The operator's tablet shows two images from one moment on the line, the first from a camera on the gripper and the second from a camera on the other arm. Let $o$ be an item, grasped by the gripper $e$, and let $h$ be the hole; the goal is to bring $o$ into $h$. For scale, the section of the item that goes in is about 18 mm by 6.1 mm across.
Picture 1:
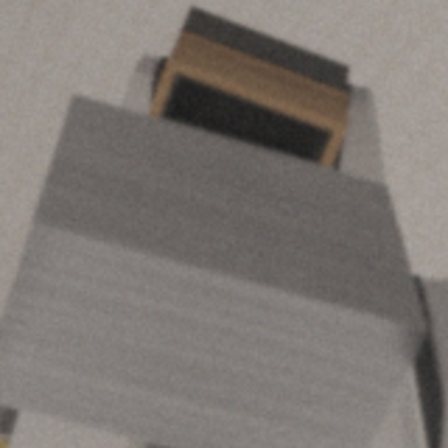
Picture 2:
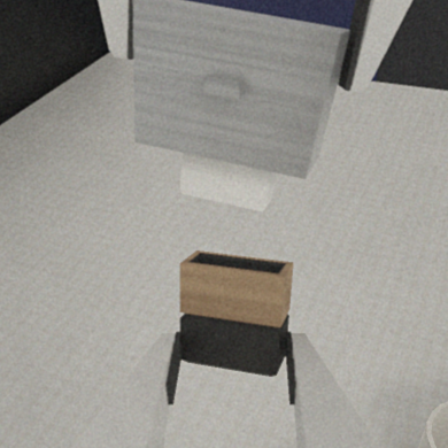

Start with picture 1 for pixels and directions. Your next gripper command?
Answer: Swing the item's back end 6° left and 8° towards the camera, pivoting on its tip. Shift the item 3.2 mm right and 0.6 mm away from the camera. Then push it straight in.

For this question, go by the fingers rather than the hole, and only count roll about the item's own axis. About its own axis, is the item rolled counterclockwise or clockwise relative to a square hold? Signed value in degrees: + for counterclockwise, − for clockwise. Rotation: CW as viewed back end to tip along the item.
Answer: -19
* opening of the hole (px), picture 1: [243, 130]
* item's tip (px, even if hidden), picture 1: [207, 163]
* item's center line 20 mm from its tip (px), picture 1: [202, 271]
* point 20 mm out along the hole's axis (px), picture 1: [228, 199]
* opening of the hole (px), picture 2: [237, 262]
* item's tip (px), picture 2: [225, 198]
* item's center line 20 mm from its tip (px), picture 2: [238, 97]
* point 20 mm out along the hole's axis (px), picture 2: [241, 167]
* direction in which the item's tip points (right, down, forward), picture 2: [-0.15, 0.85, 0.50]
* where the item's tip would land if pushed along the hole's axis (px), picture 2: [223, 260]
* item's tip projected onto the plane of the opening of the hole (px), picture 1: [218, 119]
